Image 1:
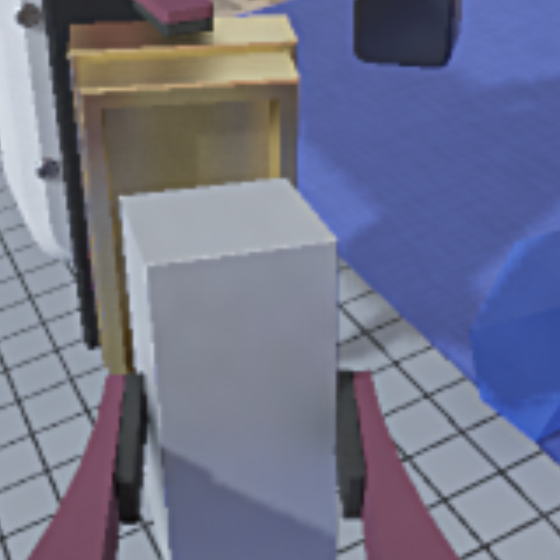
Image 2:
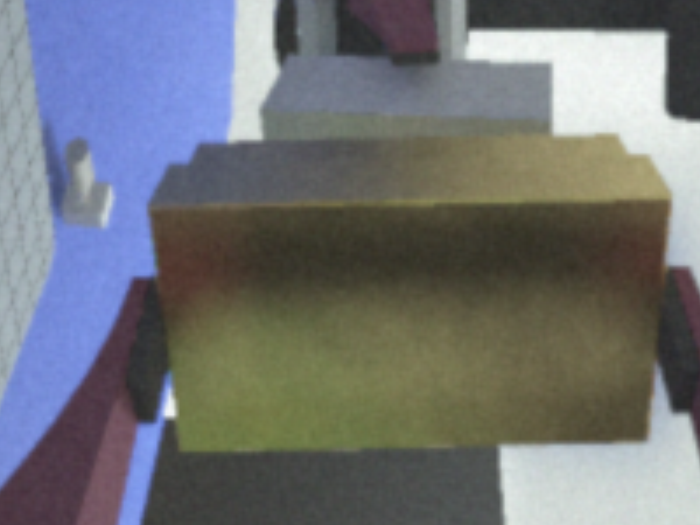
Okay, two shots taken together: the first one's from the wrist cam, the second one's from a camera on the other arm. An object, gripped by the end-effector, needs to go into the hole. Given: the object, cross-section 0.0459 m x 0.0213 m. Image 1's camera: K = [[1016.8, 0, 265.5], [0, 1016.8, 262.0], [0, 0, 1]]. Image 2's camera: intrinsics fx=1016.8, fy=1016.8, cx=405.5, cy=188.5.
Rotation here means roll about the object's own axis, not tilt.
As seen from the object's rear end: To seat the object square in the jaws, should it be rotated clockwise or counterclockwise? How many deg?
clockwise, 2°

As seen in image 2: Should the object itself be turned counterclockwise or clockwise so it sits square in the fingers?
counterclockwise

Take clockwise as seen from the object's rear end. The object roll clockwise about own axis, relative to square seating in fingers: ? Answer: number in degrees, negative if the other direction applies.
-2
